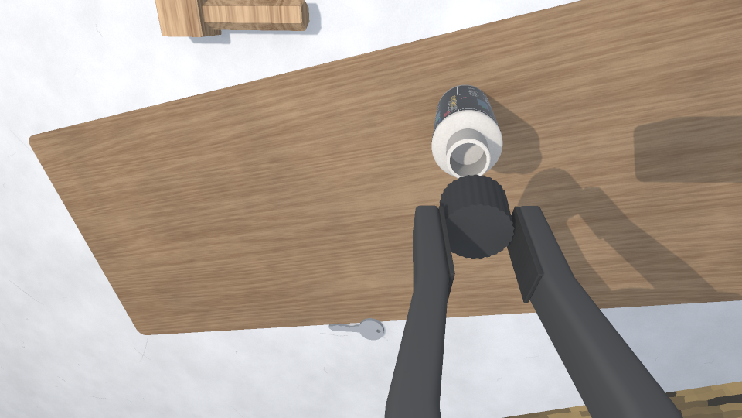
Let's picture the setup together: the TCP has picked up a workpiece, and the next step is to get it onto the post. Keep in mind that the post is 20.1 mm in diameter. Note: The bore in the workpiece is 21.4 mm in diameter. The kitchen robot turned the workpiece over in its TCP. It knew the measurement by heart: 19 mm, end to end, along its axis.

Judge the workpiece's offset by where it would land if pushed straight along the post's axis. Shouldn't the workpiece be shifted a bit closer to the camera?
Yes
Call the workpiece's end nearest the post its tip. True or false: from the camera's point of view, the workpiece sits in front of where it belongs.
False
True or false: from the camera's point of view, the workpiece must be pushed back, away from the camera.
False
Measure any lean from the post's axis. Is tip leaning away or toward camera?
toward
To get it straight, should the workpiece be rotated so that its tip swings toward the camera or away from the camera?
Away from the camera
